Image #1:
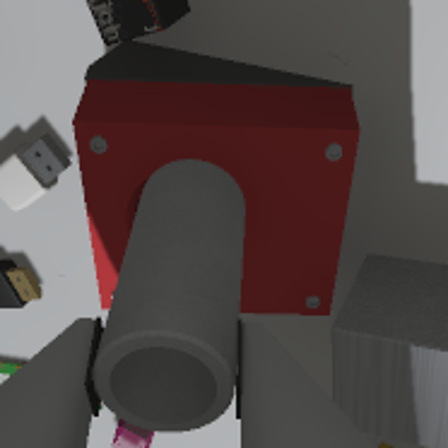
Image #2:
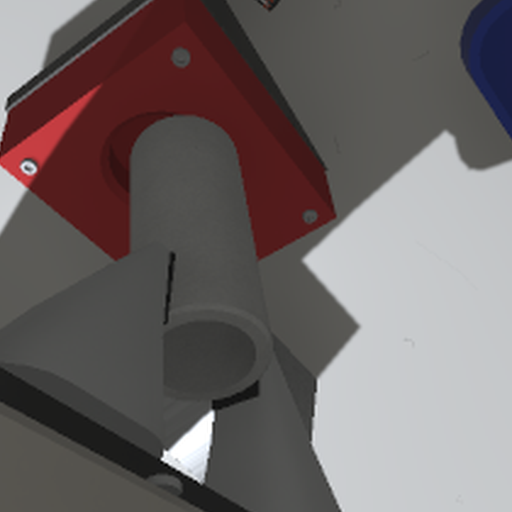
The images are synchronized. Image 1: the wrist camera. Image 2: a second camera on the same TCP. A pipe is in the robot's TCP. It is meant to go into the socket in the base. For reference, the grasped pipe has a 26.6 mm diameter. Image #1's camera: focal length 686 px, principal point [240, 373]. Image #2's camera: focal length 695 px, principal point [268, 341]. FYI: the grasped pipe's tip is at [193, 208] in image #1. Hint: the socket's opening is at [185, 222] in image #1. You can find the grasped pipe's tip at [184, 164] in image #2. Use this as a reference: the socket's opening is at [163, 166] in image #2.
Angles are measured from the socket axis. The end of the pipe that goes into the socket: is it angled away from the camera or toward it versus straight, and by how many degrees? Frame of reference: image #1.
Away from the camera, 3°
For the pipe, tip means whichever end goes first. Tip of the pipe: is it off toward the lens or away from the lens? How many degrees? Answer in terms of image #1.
Away from the lens, 3°
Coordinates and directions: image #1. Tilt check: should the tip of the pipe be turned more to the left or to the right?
left
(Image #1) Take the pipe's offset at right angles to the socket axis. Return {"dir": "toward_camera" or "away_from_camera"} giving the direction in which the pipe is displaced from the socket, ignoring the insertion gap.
{"dir": "toward_camera"}
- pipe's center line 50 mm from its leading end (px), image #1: [172, 334]
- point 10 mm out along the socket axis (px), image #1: [183, 245]
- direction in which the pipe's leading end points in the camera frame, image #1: [0.03, -0.68, 0.73]
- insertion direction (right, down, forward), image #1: [0.01, -0.73, 0.69]
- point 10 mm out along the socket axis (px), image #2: [163, 191]
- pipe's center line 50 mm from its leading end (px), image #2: [197, 302]
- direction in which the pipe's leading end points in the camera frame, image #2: [-0.13, -0.72, 0.68]
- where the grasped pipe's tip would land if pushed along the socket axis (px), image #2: [184, 162]
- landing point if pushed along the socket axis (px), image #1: [193, 206]
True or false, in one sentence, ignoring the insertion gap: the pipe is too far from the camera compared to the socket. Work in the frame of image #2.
False, it is not too far from the camera.
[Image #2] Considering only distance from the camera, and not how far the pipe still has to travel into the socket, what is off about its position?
It is too close to the camera
